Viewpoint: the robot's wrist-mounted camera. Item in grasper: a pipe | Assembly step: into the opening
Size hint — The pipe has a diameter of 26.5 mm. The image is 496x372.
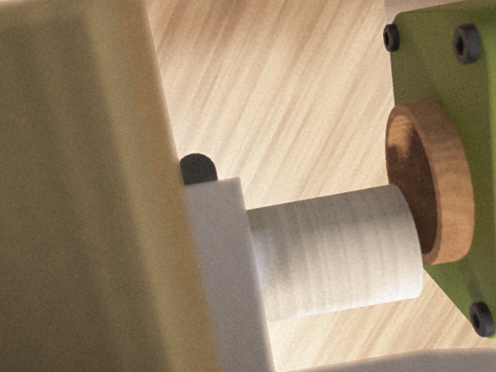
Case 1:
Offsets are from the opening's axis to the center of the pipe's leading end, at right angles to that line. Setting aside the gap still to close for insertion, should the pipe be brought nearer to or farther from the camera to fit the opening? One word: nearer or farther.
nearer
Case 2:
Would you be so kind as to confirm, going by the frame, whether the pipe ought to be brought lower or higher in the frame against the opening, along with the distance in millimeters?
Higher, 11.7 mm
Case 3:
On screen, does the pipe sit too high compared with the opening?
No
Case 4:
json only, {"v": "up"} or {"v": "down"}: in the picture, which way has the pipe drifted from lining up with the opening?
{"v": "down"}
